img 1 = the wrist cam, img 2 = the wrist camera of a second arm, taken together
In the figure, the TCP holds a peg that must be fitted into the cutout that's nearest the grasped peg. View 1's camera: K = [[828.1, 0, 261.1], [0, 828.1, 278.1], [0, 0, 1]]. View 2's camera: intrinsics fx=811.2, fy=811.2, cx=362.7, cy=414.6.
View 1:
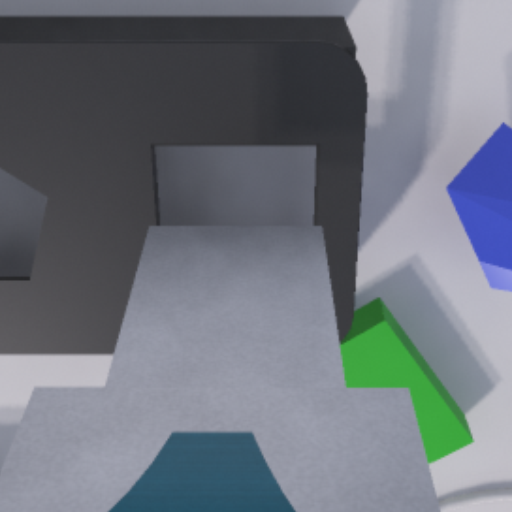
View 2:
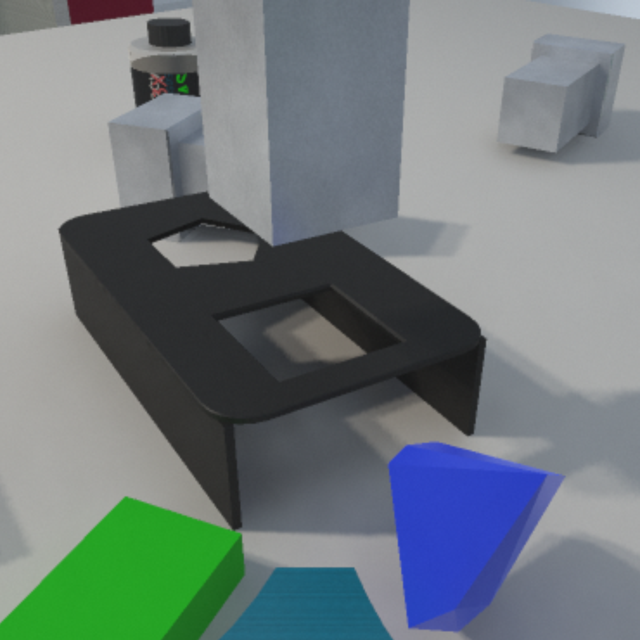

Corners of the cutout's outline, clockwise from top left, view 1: (154, 147), (316, 147), (311, 288), (163, 288)
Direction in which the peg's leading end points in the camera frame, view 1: [0.00, -0.48, 0.87]
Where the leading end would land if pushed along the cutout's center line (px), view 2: (303, 330)

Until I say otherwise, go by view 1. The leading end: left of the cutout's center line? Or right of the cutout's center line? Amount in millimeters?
Right, 1.3 mm
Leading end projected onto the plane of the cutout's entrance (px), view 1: (240, 227)

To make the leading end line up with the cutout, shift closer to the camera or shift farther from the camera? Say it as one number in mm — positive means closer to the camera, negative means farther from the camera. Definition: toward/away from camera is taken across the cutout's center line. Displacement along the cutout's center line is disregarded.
1.8

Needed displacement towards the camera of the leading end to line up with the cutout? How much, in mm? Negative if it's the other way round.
1.8

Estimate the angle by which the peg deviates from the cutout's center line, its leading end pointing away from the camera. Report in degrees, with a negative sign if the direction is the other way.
0.0
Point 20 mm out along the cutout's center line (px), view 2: (306, 271)
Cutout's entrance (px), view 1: (236, 221)
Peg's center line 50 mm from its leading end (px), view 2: (298, 20)

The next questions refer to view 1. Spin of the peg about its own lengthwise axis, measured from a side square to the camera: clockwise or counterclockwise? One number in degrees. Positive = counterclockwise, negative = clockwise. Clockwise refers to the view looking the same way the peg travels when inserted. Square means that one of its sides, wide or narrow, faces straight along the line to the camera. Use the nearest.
3.4
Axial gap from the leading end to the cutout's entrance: 41.9 mm
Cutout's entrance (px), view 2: (307, 327)
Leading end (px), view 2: (301, 206)
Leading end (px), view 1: (237, 299)
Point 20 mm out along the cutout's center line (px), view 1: (234, 252)
